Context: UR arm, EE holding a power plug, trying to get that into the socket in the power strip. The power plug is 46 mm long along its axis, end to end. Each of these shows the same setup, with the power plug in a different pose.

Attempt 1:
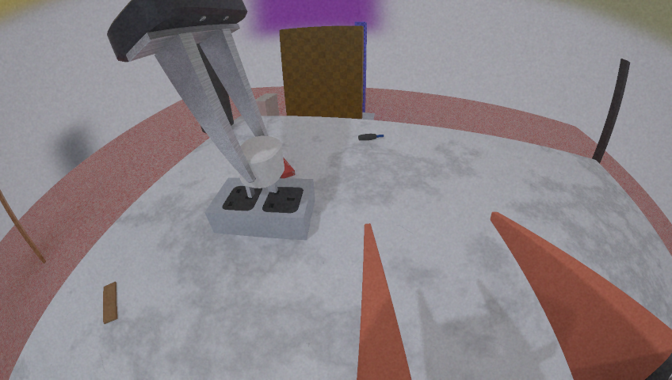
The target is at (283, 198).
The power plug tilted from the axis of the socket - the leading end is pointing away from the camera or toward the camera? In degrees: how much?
5 deg away
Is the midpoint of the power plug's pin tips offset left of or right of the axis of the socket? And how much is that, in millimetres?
14.7 mm left
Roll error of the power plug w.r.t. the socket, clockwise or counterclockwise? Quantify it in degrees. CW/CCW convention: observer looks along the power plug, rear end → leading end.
10 deg clockwise
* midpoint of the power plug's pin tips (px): (266, 189)

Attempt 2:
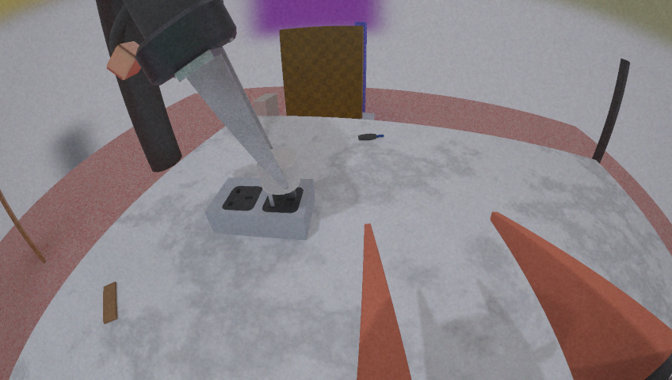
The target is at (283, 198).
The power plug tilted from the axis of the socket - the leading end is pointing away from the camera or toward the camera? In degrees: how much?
1 deg away
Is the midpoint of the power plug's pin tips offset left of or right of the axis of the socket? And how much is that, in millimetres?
1.9 mm right
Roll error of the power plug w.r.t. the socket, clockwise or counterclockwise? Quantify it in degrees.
3 deg counterclockwise
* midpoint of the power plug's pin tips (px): (284, 197)

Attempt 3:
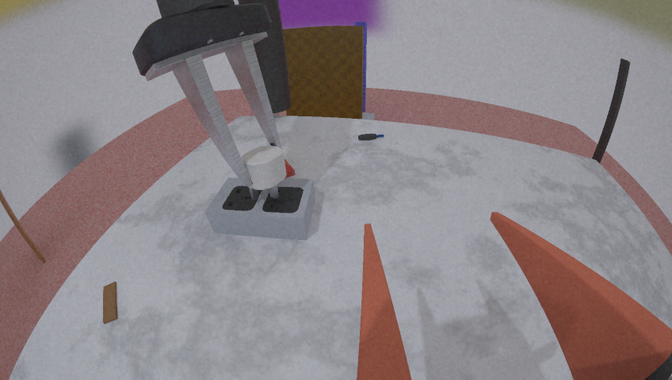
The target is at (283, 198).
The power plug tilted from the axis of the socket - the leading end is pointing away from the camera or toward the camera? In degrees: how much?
5 deg toward
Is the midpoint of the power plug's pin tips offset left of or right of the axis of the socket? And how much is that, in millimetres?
13.2 mm left
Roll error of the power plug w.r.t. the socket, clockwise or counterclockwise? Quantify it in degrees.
23 deg clockwise
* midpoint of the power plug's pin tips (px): (269, 195)

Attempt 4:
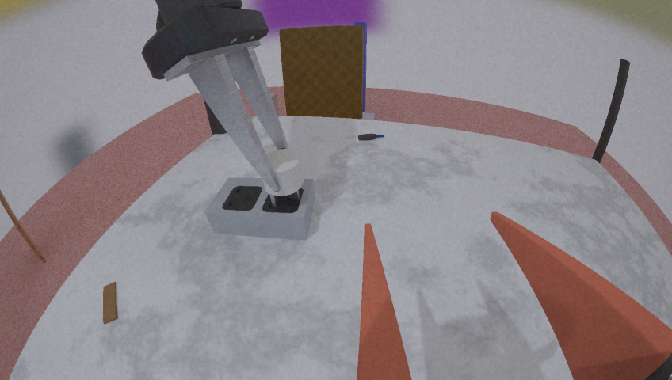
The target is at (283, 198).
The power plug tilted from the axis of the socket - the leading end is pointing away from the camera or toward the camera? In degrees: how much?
1 deg toward
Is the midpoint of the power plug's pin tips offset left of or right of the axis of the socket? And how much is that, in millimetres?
4.9 mm right
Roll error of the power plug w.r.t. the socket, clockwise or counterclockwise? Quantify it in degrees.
4 deg clockwise
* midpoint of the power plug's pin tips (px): (288, 198)

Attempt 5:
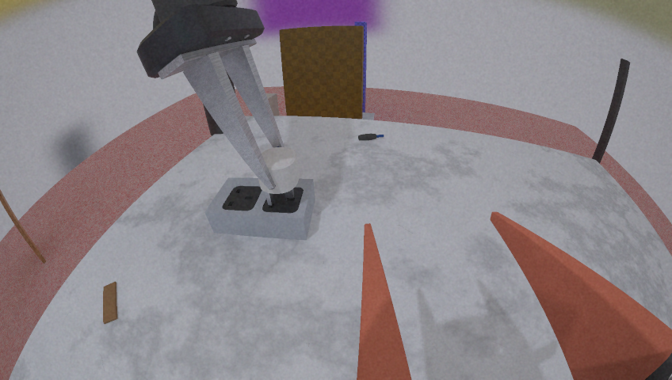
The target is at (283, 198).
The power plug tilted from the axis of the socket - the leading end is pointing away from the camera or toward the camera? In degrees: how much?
0 deg
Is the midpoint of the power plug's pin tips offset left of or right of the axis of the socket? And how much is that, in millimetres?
0.0 mm
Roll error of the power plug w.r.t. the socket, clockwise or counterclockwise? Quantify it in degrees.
0 deg
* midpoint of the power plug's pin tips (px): (282, 196)
